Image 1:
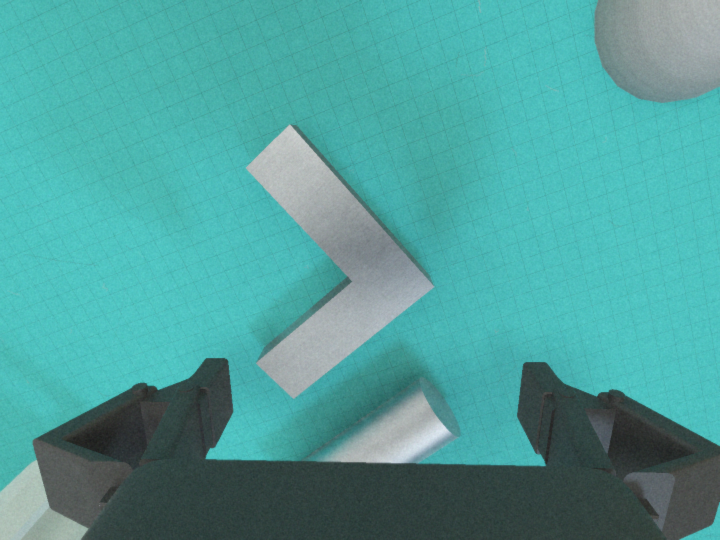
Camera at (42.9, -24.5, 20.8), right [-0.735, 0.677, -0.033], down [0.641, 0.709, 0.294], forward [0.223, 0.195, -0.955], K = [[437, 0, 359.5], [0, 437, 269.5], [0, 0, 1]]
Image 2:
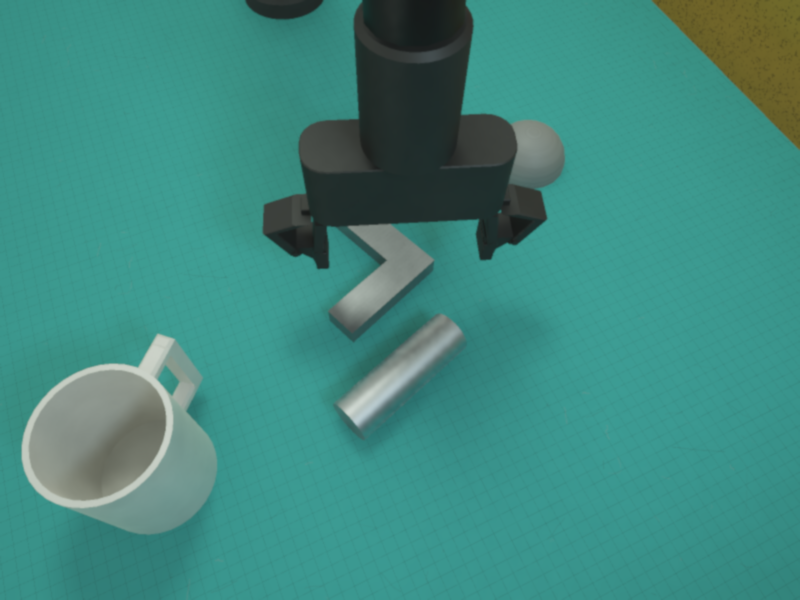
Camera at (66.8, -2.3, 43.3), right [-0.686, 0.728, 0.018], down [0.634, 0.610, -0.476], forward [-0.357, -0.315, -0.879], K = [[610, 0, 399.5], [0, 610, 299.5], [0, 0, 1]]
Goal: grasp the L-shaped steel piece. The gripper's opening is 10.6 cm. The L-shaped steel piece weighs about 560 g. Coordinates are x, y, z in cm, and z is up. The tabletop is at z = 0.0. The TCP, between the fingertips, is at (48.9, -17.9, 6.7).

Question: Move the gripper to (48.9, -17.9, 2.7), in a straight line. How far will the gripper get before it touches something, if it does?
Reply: All the way

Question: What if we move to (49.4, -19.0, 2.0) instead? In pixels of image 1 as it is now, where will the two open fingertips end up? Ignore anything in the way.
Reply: (237, 323) and (463, 325)

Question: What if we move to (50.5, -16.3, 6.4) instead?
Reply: (236, 432) and (508, 437)
